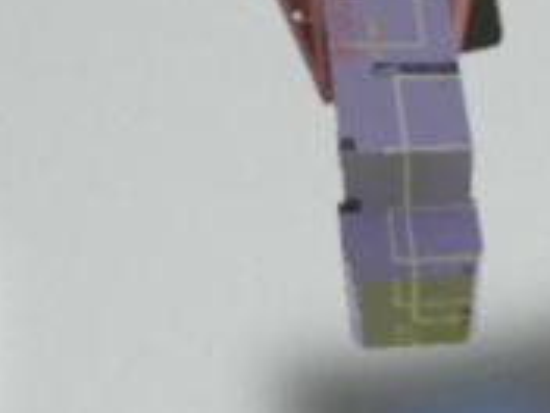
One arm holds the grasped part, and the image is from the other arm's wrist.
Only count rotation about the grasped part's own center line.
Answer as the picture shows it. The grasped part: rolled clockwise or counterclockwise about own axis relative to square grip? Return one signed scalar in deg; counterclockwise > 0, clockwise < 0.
-12
